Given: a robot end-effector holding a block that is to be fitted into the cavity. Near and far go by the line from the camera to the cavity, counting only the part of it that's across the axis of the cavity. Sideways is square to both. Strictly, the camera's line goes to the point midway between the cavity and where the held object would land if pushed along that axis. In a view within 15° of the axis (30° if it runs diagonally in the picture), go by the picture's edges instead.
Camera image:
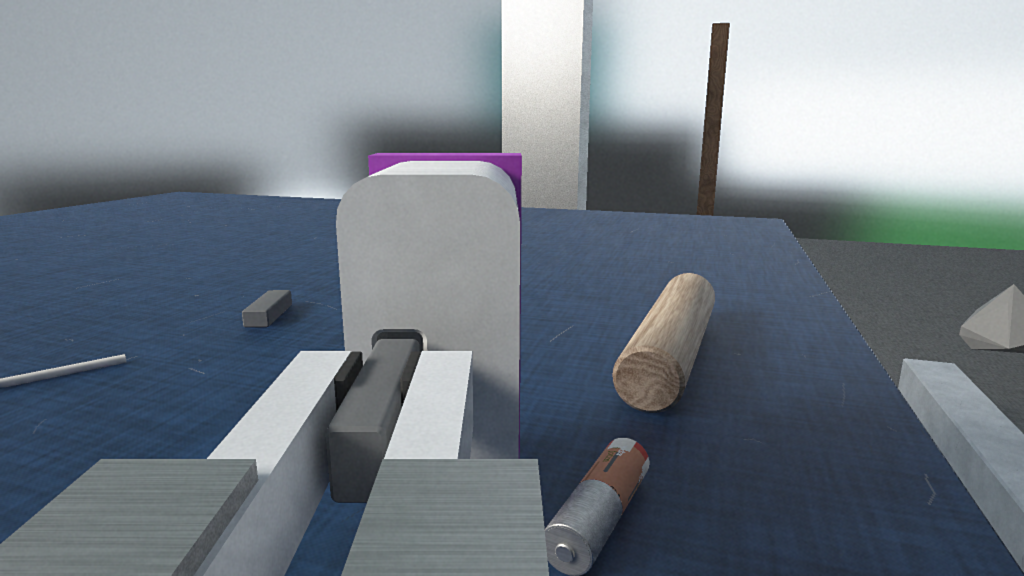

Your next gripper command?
It's lined up and straight, so push it straight in.
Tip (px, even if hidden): (399, 367)
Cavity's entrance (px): (400, 364)
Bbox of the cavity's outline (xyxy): [375, 333, 424, 394]
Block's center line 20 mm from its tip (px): (382, 406)
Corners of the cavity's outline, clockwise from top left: (375, 333), (422, 333), (424, 394), (378, 394)
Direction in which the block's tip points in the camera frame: [0.00, -0.26, 0.97]
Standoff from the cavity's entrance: 1.4 mm
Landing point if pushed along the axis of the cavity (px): (400, 364)
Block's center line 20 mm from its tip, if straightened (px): (382, 406)
